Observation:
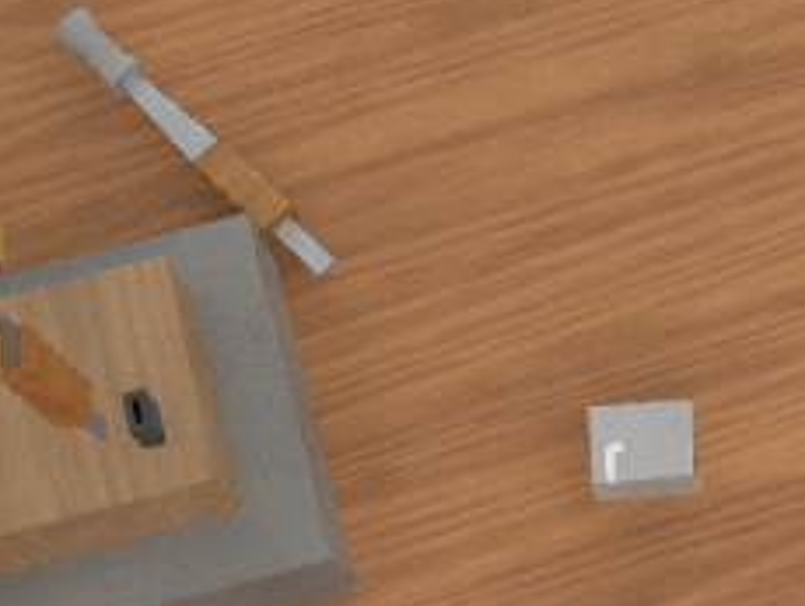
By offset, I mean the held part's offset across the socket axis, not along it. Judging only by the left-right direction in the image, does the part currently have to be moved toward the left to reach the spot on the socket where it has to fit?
No
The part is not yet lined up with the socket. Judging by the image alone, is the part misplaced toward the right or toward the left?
Toward the left
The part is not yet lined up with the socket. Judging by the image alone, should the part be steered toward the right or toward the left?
Toward the right
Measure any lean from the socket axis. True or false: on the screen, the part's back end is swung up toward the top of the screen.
True
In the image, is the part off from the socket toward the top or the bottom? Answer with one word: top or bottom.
bottom
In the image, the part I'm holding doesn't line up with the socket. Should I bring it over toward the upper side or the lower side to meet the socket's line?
upper
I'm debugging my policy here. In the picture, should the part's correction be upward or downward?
Upward
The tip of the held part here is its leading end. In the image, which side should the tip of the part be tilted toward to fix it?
Left
